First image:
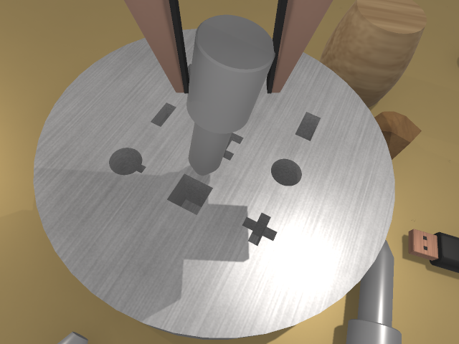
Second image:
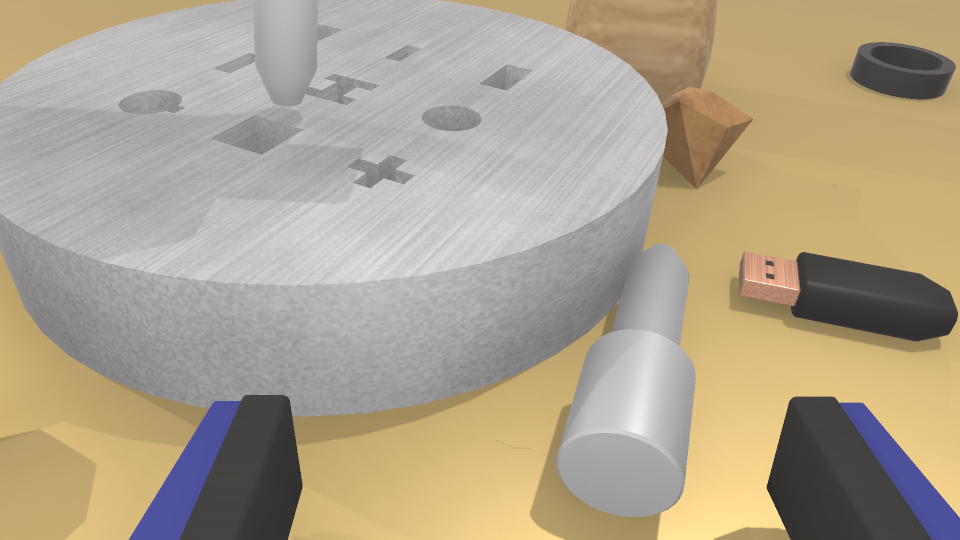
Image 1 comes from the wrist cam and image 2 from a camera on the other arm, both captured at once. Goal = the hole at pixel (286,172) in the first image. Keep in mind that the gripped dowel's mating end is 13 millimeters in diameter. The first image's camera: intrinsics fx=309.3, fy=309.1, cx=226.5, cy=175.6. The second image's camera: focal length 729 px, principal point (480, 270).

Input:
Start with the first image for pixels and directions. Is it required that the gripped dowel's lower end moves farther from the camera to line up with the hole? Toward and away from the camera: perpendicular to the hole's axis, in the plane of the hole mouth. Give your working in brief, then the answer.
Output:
The first image: tip at (202, 168), hole at (286, 172)
The second image: tip at (286, 99), hole at (451, 117)
Let g be the gap along the axis, d the offset away from the first image's camera, and s the offset to the right in the first image
s ≈ -35.0 mm
In the first image it looks -14.5 mm out along the axis: 0.55 g + 0.81 d + 0.19 s = -14.5
In the second image it looks 2.9 mm out along the axis: 0.91 g + 0.4 d - 0.12 s = 2.9
Solving: g = 4.0 mm, d = -12.4 mm
Answer: Yes
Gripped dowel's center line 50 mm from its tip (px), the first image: (225, 80)
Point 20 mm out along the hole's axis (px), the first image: (300, 146)
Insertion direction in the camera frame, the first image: [-0.09, 0.48, 0.87]
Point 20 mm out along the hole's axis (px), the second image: (453, 31)
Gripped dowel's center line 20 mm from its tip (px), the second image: (285, 10)
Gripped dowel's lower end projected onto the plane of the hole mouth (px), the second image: (288, 115)
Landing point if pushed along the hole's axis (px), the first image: (202, 172)
